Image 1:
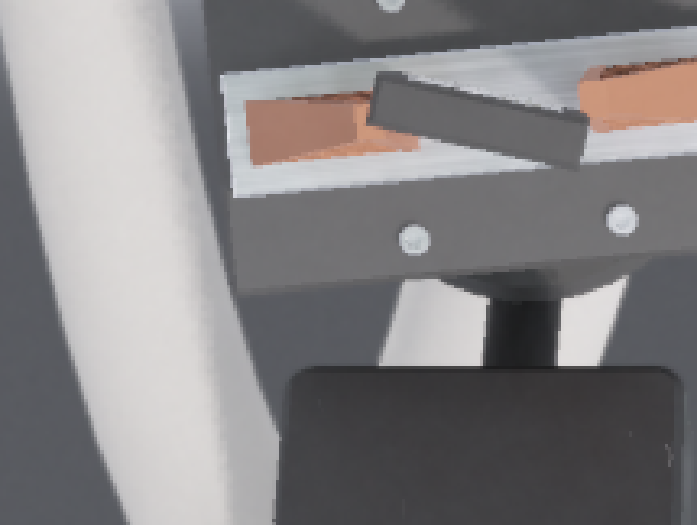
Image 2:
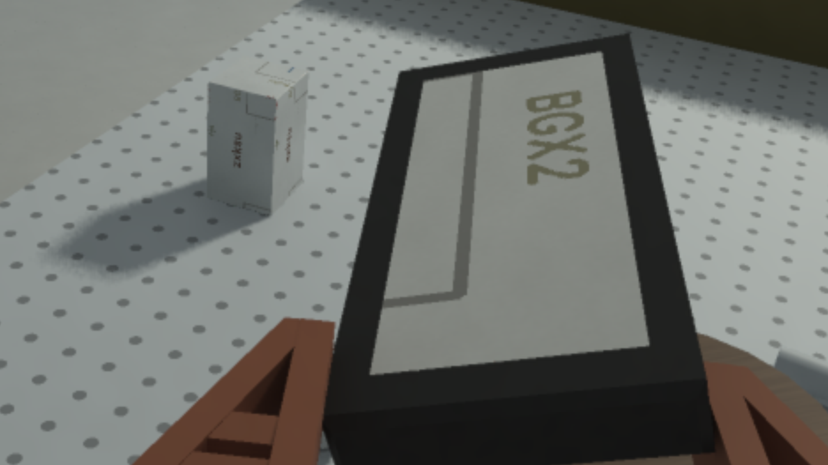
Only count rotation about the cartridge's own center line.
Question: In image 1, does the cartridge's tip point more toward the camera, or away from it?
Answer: Toward

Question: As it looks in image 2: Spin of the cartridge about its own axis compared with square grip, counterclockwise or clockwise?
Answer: Counterclockwise

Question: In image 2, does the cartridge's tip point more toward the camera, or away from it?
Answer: Away

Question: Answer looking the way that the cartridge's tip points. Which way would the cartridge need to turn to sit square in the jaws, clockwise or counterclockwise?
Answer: Clockwise

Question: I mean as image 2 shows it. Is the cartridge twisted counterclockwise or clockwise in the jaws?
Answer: Counterclockwise
